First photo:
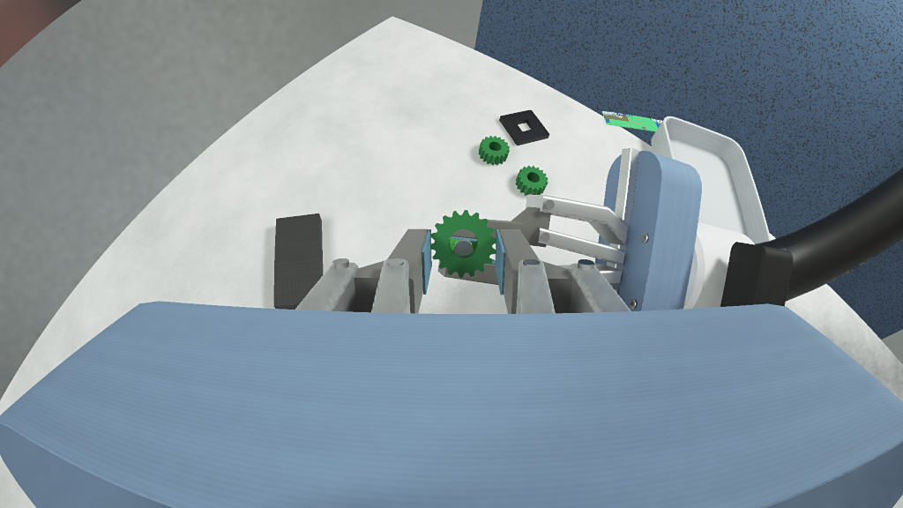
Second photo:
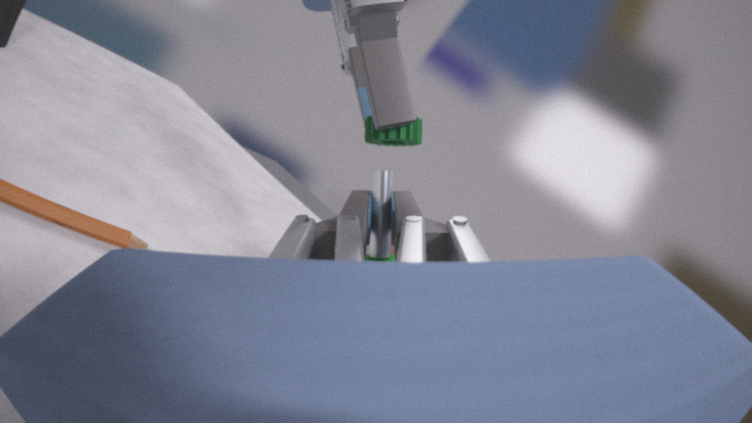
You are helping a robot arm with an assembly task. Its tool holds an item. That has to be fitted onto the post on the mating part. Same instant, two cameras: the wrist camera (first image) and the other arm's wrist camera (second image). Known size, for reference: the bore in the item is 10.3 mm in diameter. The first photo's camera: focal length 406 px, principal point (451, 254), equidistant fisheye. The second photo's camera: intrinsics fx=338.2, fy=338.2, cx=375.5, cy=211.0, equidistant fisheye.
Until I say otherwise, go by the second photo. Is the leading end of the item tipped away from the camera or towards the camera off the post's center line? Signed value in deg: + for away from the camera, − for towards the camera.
0.2
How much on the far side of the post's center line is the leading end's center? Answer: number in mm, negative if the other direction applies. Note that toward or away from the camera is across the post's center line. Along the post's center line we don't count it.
1
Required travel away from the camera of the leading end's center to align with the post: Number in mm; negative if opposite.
-1
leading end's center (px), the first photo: (463, 242)
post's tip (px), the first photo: (463, 250)
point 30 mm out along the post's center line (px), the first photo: (463, 257)
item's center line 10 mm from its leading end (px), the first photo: (463, 243)
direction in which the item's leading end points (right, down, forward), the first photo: [0.03, -0.08, 1.00]
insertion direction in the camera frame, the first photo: [0.03, -0.08, 1.00]
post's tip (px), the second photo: (382, 171)
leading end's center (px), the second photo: (393, 142)
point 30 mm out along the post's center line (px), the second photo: (384, 101)
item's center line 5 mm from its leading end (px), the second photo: (393, 131)
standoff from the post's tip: 12 mm
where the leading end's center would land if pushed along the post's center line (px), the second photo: (392, 171)
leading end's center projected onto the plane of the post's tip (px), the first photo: (463, 240)
